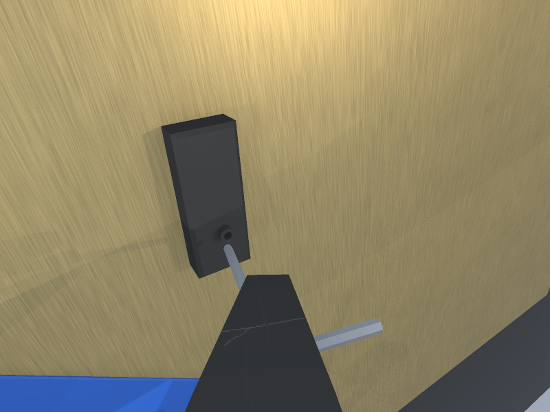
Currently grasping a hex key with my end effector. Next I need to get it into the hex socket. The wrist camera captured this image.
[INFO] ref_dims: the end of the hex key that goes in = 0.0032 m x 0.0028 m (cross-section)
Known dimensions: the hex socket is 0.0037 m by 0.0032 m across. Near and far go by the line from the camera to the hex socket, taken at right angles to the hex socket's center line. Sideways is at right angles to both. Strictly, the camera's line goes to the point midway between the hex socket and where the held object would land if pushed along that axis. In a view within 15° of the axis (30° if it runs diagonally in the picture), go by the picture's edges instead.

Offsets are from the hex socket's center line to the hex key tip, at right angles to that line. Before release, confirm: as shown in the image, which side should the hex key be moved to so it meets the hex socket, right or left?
Right

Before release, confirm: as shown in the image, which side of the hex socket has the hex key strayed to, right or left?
Left

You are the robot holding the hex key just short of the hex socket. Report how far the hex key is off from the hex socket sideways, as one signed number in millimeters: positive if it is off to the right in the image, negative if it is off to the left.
-3.1 mm

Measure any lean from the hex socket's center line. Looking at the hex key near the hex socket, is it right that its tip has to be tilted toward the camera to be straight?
Yes

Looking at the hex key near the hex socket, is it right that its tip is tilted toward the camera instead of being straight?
No

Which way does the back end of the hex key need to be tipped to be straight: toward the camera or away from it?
The back end needs to be tipped away from the camera.

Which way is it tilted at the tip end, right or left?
right
